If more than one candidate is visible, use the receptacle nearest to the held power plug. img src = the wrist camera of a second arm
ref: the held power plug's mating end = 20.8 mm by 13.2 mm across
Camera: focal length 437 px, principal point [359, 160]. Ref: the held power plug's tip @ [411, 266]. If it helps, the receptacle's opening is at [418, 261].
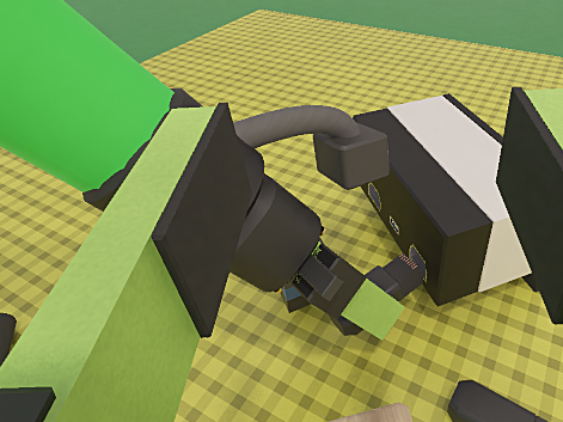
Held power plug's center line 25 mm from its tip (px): [381, 288]
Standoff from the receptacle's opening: 5.6 mm
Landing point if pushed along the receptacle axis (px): [419, 263]

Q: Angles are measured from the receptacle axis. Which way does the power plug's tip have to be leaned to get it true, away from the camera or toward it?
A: Toward

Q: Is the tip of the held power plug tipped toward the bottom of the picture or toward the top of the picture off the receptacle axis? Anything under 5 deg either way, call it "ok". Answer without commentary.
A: Up

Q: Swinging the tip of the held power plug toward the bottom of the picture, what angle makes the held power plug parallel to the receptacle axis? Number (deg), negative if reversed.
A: 16

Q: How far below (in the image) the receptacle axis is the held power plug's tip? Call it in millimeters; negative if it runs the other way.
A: 1.6
